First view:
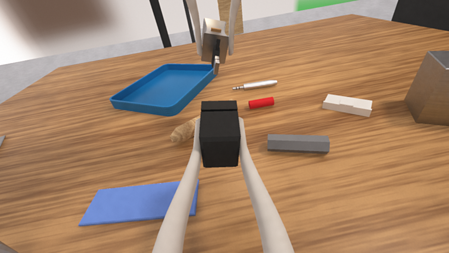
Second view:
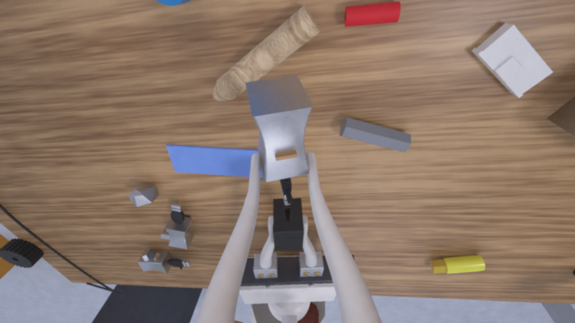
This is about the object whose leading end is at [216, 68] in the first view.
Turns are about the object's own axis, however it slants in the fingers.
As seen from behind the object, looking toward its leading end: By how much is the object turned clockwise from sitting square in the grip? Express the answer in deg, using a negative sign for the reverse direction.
-10
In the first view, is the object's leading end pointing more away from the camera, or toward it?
toward
